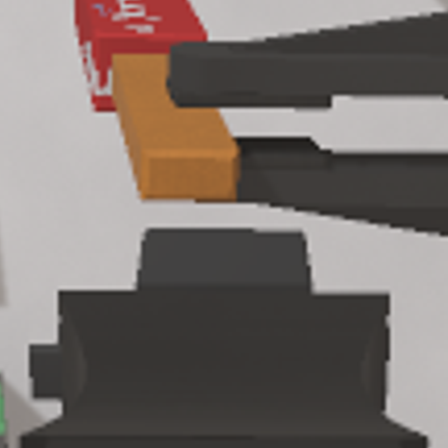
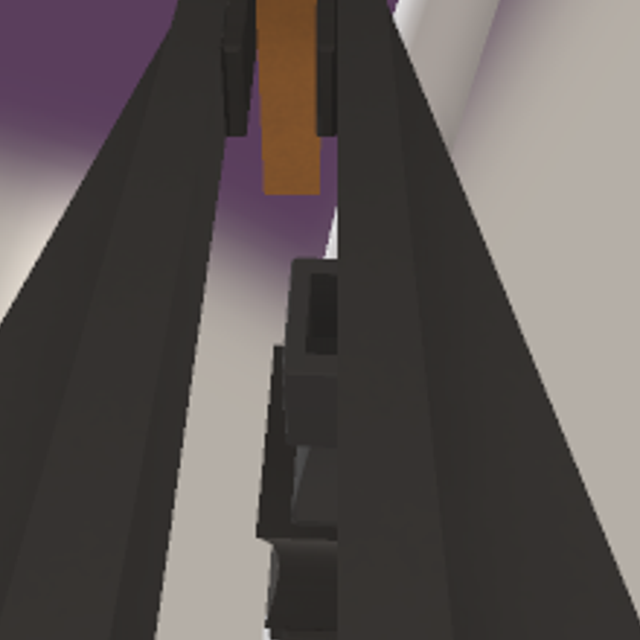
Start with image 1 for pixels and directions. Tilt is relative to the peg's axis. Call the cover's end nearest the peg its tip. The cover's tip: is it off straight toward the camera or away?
Away, by 3°.
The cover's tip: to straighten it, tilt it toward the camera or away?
Toward, by 3°.
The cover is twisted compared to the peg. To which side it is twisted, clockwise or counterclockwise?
Counterclockwise
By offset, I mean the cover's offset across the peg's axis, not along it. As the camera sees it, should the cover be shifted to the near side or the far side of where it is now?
the near side
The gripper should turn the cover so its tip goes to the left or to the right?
So the tip goes to the left.
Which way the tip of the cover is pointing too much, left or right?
It points too much to the right.
